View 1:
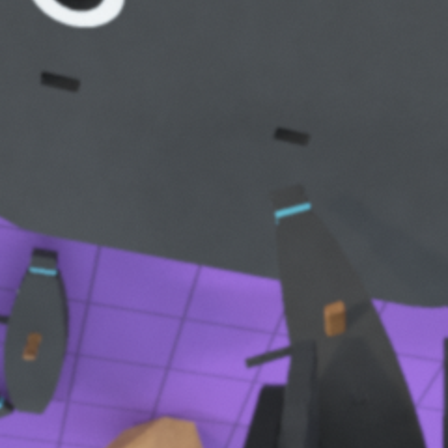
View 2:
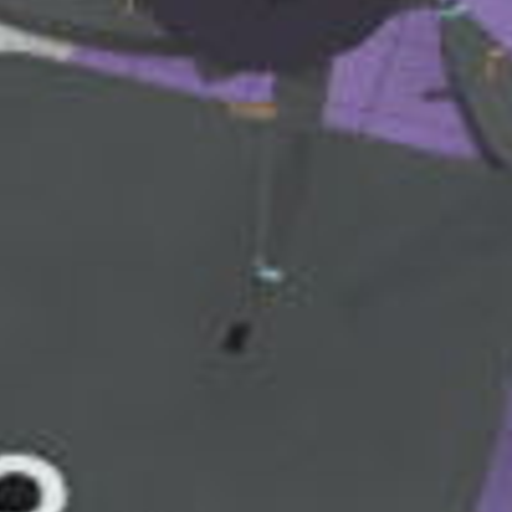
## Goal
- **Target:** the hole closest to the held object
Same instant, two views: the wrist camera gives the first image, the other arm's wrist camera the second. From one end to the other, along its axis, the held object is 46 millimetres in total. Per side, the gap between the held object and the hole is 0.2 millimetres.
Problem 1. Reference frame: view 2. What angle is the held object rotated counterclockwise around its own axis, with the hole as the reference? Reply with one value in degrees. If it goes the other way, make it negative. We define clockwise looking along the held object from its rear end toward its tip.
+20
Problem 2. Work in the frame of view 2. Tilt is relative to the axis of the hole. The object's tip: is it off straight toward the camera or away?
Toward, by 18°.
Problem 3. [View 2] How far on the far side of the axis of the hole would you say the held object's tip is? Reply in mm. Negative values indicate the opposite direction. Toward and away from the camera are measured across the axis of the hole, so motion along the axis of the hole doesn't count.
-0.3
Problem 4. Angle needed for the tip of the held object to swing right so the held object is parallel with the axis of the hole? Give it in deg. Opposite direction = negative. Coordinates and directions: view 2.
+5
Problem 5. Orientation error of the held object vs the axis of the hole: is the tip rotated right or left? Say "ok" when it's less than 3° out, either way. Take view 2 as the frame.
left
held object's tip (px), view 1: (285, 191)
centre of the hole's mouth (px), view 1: (291, 136)
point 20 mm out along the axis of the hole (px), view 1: (281, 274)
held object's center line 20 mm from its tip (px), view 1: (338, 344)
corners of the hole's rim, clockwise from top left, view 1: (277, 126), (311, 134), (306, 146), (272, 138)
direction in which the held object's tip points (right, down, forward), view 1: [-0.34, -0.72, 0.61]
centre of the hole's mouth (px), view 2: (237, 337)
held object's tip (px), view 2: (263, 295)
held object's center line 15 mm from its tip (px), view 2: (287, 156)
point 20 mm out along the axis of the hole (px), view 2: (247, 190)
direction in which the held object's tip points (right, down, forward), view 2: [-0.13, 0.92, 0.38]
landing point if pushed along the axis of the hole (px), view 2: (260, 341)
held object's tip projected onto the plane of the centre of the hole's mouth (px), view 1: (289, 150)
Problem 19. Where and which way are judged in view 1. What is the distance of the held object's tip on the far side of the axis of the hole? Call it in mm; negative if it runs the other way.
+2.3
